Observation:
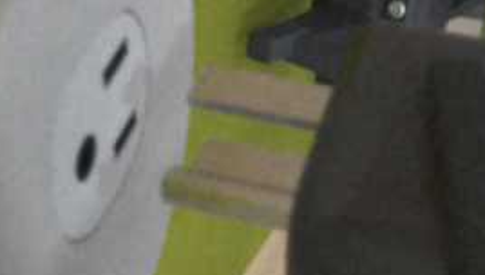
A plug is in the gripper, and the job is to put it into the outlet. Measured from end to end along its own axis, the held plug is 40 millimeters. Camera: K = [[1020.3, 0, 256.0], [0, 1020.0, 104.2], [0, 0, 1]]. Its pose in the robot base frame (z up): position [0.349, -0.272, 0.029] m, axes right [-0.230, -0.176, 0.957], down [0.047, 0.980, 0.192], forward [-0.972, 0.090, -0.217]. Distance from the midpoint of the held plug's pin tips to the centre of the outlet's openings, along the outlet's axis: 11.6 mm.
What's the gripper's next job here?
Move the plug 1 mm toward the top of the picture and 3 mm away from the viewer. Then guide it straight in.

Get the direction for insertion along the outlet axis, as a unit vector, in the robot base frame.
[0.00, 0.00, -1.00]

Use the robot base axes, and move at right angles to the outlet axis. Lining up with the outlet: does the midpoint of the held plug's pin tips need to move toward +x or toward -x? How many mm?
3 mm -x

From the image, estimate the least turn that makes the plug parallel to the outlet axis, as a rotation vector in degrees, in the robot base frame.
[0, 0, 0]

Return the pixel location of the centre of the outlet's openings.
(105,126)

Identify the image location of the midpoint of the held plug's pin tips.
(183,149)

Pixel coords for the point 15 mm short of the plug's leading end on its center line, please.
(302,174)

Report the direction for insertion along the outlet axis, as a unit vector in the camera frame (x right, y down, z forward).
[-0.96, -0.19, 0.22]

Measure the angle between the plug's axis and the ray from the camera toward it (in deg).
74
